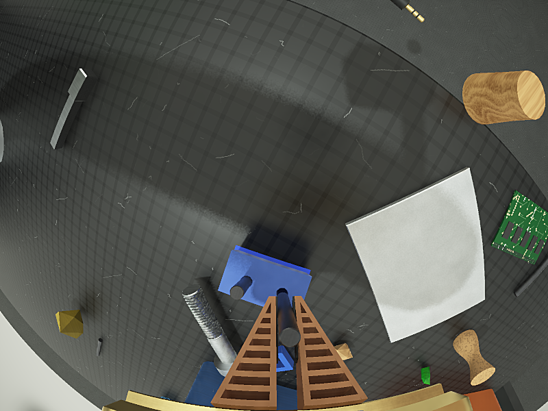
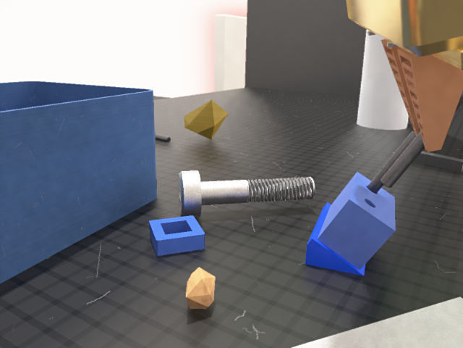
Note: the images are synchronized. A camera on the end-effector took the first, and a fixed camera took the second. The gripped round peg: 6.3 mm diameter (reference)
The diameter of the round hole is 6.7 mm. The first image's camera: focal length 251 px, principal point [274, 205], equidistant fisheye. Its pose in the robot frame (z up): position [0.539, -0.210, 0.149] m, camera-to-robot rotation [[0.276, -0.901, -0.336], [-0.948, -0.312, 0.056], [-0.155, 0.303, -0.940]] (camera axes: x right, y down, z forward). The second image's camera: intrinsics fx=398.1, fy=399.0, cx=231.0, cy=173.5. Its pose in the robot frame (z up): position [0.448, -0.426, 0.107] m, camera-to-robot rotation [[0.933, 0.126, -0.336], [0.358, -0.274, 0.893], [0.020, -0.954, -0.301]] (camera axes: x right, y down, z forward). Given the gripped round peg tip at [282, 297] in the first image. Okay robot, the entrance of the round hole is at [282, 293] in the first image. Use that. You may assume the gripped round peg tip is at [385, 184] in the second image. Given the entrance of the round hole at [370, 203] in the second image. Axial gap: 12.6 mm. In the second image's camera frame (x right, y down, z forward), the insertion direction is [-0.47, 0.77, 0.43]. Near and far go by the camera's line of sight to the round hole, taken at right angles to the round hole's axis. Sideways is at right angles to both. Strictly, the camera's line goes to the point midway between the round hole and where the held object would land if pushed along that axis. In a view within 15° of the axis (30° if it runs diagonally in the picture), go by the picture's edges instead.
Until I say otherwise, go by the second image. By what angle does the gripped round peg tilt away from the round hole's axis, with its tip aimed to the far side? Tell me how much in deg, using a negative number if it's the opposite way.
0
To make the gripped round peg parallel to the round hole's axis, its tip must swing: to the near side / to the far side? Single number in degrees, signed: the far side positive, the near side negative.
0
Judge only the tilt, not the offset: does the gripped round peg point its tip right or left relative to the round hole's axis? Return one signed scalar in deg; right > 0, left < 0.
0
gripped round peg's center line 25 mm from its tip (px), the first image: [284, 308]
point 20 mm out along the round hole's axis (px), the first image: [283, 300]
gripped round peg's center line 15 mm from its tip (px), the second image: [405, 160]
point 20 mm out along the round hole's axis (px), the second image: [395, 172]
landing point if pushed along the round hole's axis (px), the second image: [369, 202]
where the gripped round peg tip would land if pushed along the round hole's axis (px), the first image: [282, 293]
